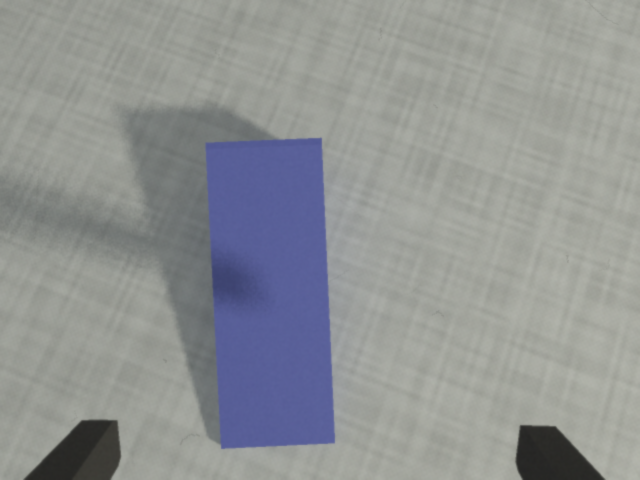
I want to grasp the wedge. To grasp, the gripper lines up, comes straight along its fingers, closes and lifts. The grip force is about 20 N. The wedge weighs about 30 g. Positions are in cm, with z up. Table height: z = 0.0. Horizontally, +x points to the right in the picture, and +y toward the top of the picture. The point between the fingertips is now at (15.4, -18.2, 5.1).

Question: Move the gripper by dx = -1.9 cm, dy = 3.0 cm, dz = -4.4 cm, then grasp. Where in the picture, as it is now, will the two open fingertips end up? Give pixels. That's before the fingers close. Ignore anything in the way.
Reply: (125, 295) and (384, 298)

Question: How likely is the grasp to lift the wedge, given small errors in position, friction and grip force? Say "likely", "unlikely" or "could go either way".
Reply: likely
